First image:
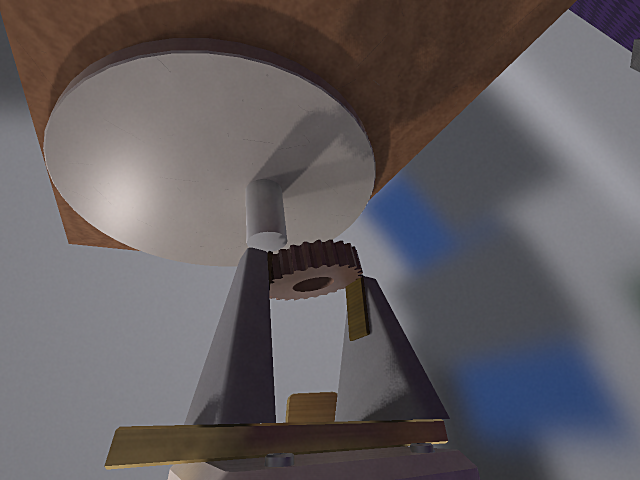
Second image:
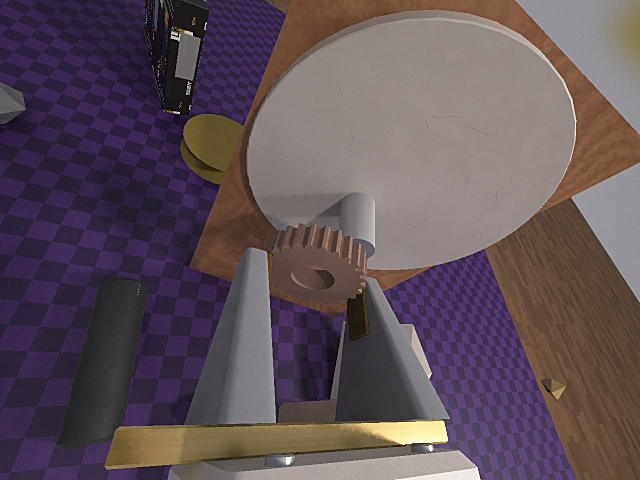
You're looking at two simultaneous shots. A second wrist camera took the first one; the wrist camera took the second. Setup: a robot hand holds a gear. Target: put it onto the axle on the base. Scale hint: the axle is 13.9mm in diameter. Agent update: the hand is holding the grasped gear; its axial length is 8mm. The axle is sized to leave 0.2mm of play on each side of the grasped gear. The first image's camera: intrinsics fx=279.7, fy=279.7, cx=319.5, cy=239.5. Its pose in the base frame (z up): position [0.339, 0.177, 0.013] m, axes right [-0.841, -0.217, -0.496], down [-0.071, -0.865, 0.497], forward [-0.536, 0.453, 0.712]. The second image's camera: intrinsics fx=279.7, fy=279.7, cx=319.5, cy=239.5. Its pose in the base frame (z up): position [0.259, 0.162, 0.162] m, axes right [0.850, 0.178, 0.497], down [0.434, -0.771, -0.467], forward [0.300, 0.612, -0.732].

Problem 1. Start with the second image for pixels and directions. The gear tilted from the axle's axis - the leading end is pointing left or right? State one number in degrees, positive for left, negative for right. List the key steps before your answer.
Leading end at (316, 258)
10 mm back along its center line: (311, 283)
If it were straight, that would be at (313, 284)
The difference has a component of 1.4 px left
At about 3.12 px/mm, that's 1.4 / 3.12 = 0.4 mm
Its rear end leans asin(0.4 / 10) = 2° that way, so its leading end points right
Answer: -2
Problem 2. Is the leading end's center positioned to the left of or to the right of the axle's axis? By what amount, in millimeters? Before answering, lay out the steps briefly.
Leading end at (316, 258), axle at (355, 250)
Gap along the axis ≈ 7.8 mm
Pushed straight on, it lands at (319, 239)
Its miss has a component of 37.3 px left
Scale that way ≈ 2.76 px/mm
Offset = 37.3 / 2.76 = 13.5 mm
Answer: left, 13.5 mm
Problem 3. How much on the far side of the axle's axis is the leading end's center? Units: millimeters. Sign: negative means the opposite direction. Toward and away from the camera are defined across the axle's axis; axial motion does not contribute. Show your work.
The second image: leading end at (316, 258), axle at (355, 250)
The first image: leading end at (309, 262), axle at (267, 242)
Let g be the gap along the axis, d the offset away from the second image's camera, and s the offset to the right in the second image
s ≈ -13.5 mm
In the second image it looks 3.4 mm out along the axis: 0.82 g + 0.57 d + 0.04 s = 3.4
In the first image it looks 8.0 mm out along the axis: 0.86 g - 0.5 d + 0.06 s = 8.0
Solving: g = 7.8 mm, d = -4.3 mm
Answer: -4.3
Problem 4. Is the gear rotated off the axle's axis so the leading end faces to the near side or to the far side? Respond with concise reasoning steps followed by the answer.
If it were straight, the gear would be seen about 58° from end-on
It's seen about 54° from end-on
Its rear end leans 58 - 54 = 4° to the near side, so its leading end points to the far side
Answer: far side
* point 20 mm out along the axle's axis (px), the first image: (271, 297)
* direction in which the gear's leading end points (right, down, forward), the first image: [-0.19, -0.88, 0.43]
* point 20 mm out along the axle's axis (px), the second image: (353, 300)
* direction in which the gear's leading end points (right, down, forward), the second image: [0.16, -0.76, 0.64]
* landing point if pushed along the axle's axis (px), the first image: (306, 243)
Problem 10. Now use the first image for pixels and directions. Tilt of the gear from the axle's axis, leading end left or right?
left
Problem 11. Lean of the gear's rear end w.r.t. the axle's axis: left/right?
right
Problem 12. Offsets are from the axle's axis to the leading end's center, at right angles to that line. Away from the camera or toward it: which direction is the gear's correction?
Toward the camera.
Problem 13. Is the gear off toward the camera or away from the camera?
away from the camera
